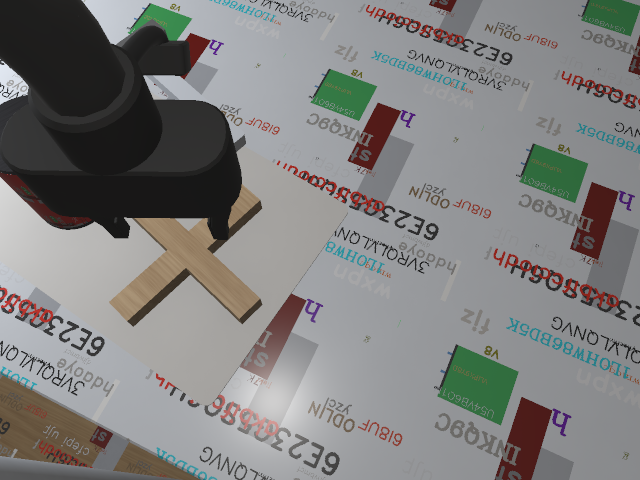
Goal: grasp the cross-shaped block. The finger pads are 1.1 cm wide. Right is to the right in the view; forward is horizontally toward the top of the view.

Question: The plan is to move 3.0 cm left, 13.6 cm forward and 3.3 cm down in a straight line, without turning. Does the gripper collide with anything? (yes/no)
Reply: no
